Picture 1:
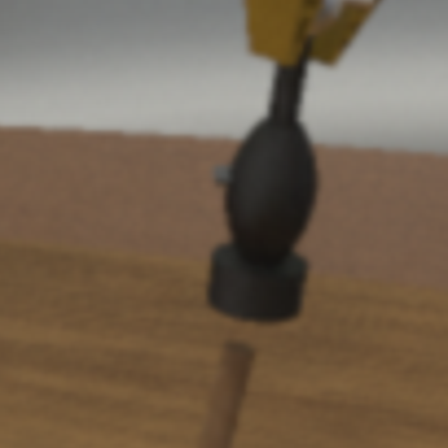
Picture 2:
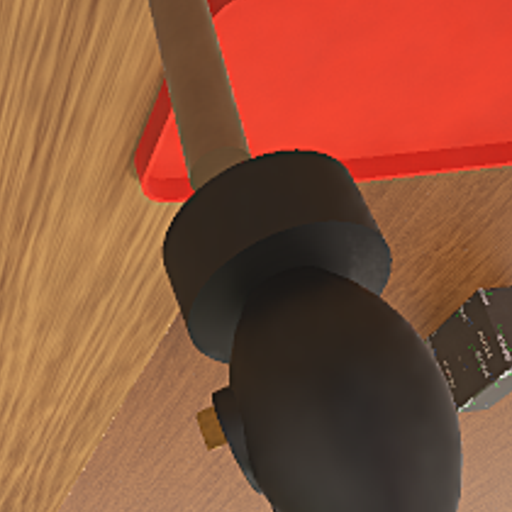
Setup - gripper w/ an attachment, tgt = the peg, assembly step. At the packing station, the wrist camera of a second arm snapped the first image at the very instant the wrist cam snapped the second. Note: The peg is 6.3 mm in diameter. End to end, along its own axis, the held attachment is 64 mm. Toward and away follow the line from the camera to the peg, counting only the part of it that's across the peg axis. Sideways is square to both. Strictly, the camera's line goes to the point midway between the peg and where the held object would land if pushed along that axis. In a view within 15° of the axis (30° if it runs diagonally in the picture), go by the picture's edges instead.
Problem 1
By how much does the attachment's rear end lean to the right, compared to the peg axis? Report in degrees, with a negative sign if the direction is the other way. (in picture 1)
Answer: -5
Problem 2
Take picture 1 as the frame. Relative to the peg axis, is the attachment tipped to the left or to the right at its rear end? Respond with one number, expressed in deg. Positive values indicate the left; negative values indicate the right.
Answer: 5
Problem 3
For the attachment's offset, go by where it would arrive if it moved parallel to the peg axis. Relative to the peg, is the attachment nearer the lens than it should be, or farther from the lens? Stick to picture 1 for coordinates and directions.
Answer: Nearer
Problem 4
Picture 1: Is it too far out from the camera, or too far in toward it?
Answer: Too far in toward the camera, 1.9 mm.
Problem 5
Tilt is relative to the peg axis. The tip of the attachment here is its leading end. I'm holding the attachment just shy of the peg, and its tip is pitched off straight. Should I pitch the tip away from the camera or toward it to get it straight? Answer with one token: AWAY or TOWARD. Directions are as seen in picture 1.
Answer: TOWARD
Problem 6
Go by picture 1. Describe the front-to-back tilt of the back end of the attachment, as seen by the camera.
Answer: Leaning toward the camera
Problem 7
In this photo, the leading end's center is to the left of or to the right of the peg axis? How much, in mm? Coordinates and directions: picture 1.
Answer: Right, 0.4 mm
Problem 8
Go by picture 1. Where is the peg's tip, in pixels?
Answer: x=240, y=347
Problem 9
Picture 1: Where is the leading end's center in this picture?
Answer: x=253, y=304
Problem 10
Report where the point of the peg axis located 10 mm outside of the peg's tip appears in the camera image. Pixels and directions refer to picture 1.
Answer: x=252, y=298
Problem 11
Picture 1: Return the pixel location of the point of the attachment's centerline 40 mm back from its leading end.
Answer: x=285, y=100
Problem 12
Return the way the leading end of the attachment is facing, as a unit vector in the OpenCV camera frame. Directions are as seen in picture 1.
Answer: [-0.18, 0.88, 0.43]
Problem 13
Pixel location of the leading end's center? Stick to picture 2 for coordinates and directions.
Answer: x=256, y=226
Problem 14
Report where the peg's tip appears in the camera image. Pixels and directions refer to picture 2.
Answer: x=221, y=173
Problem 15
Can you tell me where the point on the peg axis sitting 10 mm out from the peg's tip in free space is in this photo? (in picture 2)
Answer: x=238, y=240
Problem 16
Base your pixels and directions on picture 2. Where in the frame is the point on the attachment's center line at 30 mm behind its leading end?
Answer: x=370, y=487
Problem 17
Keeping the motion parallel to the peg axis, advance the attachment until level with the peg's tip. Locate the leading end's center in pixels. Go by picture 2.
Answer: x=239, y=163
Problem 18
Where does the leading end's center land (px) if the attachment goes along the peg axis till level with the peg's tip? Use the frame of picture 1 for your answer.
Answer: x=241, y=350
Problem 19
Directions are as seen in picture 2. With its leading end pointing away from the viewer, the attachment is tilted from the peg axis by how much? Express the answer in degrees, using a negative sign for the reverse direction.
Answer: -6
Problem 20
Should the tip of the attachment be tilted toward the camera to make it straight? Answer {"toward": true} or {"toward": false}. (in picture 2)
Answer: {"toward": false}
